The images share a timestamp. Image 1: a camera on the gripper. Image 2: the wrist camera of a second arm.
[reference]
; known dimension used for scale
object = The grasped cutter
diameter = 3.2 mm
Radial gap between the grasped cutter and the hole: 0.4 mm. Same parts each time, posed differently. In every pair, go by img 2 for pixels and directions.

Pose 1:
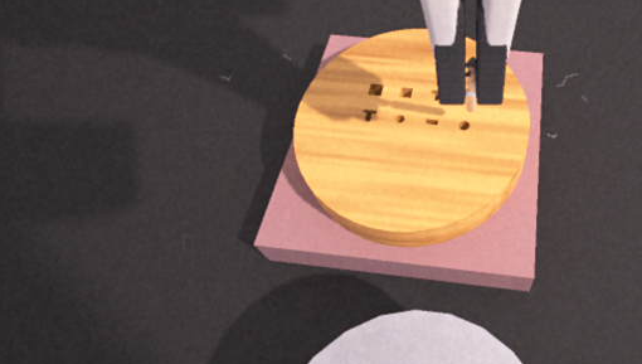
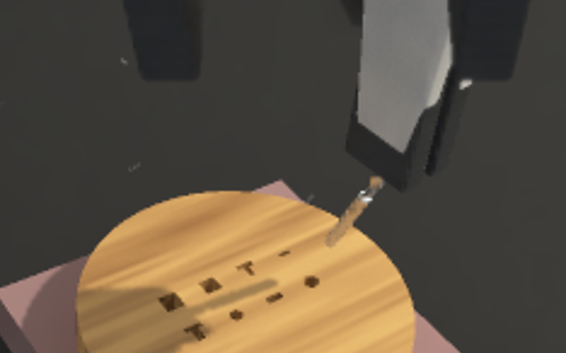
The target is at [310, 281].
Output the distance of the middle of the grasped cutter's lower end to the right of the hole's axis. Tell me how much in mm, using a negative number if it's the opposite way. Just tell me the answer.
+2.7
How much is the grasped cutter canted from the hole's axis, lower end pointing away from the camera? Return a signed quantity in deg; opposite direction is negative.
+13
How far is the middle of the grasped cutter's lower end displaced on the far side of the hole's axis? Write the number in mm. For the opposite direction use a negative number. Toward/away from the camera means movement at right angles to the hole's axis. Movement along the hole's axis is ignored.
+1.0
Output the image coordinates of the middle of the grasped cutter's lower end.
[329, 242]
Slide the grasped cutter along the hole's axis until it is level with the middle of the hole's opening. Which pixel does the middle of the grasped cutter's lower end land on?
[322, 280]

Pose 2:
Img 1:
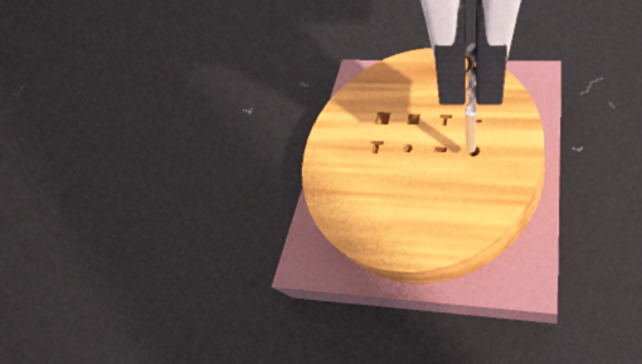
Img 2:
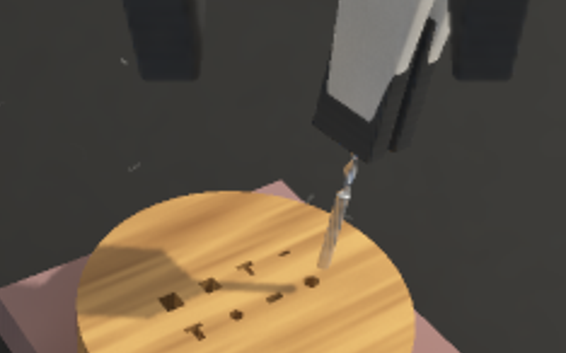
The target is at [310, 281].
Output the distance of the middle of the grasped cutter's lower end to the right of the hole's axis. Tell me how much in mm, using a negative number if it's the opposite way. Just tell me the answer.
+2.2
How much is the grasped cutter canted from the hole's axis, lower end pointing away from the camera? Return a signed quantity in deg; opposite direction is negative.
-7
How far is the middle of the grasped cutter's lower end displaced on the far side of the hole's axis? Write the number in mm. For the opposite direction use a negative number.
-1.7
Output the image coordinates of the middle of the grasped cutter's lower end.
[322, 266]
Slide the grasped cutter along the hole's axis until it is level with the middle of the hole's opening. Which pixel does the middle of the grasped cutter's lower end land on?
[318, 287]

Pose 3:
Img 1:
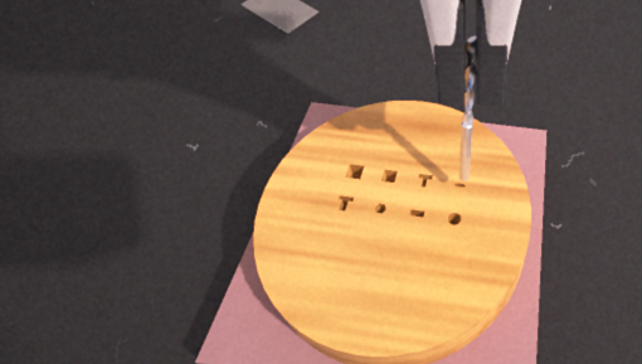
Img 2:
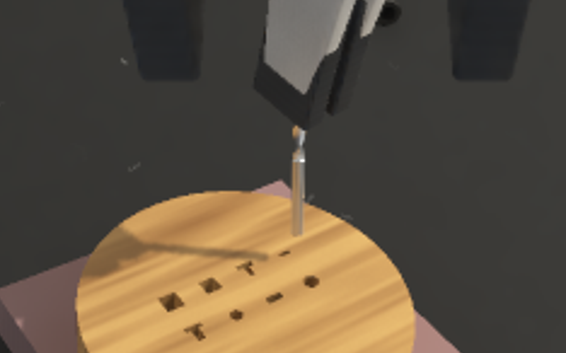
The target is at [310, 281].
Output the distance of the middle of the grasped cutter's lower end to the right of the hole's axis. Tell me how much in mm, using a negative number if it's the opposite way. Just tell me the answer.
-5.5
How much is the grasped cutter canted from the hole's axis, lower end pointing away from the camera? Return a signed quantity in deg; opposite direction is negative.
-8
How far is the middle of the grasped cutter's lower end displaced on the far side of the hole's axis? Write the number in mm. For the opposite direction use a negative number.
+7.9
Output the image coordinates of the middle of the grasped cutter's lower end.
[297, 233]
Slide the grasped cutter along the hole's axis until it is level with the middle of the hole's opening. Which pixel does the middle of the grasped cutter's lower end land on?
[293, 256]

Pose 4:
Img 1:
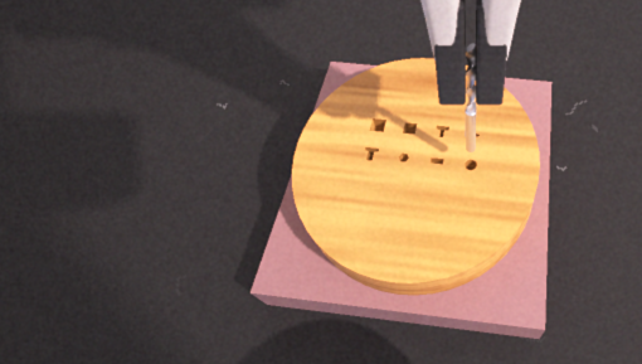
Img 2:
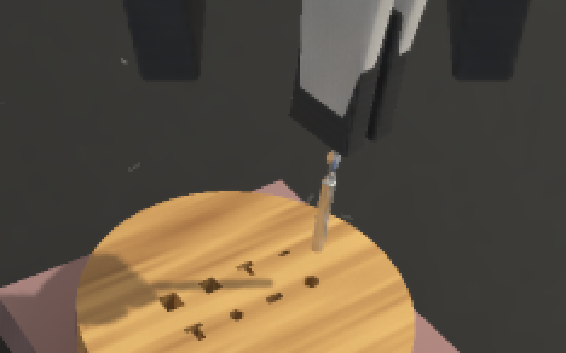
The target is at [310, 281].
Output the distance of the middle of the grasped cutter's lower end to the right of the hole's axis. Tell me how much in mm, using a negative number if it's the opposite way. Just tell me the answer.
0.0
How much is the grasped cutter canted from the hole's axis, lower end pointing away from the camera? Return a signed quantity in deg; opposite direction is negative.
0
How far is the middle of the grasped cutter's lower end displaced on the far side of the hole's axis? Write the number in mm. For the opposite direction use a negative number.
0.0
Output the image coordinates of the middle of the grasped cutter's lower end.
[316, 249]
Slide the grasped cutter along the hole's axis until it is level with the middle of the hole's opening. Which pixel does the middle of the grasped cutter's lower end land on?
[310, 281]

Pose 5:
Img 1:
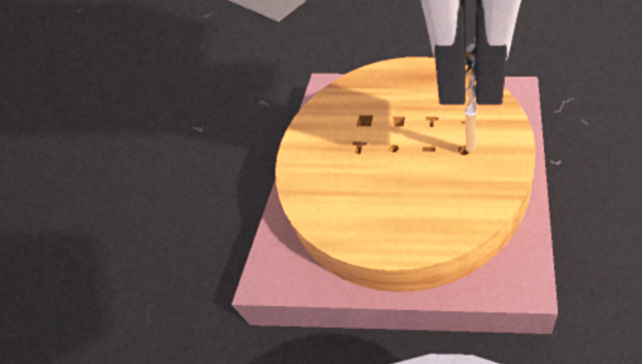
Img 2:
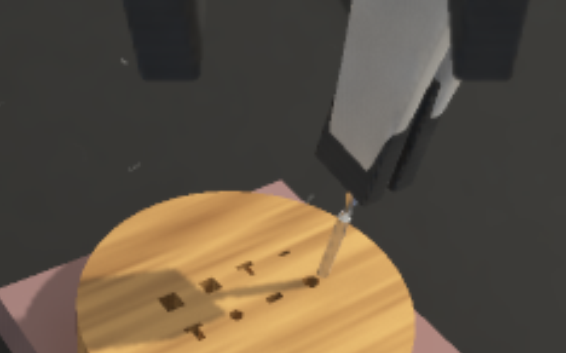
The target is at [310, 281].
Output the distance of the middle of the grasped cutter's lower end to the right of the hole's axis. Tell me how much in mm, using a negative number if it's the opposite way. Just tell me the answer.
+2.6
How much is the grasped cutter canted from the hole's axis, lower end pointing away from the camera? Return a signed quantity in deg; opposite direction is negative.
+5
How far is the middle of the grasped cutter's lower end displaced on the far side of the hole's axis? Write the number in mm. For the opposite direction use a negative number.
+0.6
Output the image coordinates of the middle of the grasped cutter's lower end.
[322, 273]
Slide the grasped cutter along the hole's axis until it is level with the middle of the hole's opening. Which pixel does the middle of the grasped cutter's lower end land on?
[321, 281]
